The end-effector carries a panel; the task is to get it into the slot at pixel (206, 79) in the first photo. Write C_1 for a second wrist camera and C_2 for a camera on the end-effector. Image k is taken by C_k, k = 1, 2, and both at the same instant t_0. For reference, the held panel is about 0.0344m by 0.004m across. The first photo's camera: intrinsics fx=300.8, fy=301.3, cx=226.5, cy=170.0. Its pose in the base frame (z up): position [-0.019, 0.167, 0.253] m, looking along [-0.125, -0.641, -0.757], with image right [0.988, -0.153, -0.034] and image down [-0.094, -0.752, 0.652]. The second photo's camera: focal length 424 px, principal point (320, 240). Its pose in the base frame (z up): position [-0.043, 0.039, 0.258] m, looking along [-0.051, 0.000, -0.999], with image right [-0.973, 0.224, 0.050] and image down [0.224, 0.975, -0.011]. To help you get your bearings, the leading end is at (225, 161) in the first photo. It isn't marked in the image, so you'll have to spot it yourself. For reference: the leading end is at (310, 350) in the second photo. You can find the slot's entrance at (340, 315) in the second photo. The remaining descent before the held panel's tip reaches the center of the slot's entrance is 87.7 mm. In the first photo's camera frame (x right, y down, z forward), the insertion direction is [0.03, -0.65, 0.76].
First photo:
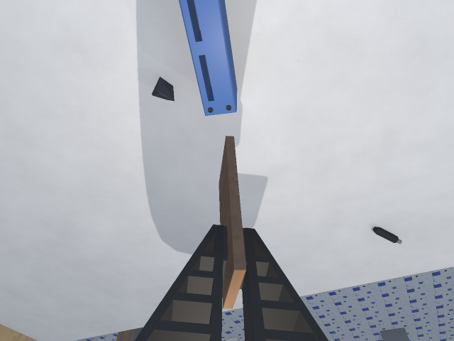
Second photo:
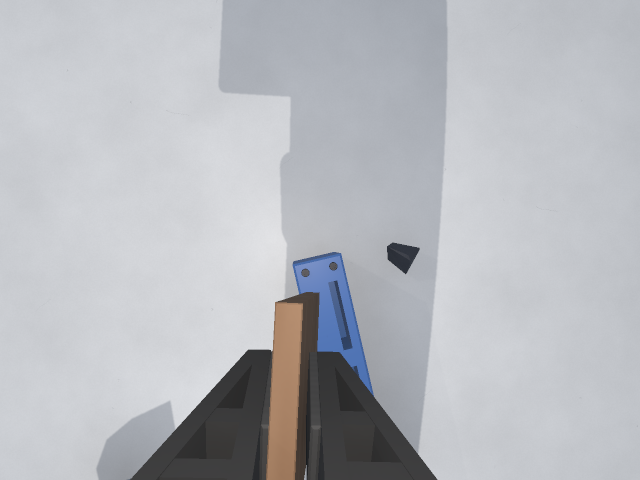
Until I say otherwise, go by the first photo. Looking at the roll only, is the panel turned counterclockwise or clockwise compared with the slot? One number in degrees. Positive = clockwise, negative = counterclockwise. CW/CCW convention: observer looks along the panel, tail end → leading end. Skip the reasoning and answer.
15

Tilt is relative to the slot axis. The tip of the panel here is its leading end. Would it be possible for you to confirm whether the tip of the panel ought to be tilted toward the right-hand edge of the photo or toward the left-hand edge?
It ought to be tilted toward the right-hand edge.

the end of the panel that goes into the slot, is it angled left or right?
left

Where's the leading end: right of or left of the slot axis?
Right

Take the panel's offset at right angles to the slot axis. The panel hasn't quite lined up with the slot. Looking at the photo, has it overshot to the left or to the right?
It has overshot to the right.

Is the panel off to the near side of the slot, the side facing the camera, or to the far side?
far

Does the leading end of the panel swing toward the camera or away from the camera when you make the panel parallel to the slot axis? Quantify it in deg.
Away, 5°

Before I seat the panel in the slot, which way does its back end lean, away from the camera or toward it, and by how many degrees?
Away from the camera, by 5 degrees.
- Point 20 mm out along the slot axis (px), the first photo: (204, 91)
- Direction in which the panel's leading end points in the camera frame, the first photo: [-0.04, -0.72, 0.69]
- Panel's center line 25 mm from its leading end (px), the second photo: (304, 367)
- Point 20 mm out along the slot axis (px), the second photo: (344, 322)
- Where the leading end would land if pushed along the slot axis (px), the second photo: (305, 307)
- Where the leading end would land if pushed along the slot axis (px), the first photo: (230, 86)

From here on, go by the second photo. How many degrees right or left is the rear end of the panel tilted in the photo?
5° left.

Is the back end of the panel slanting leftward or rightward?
It slants leftward.
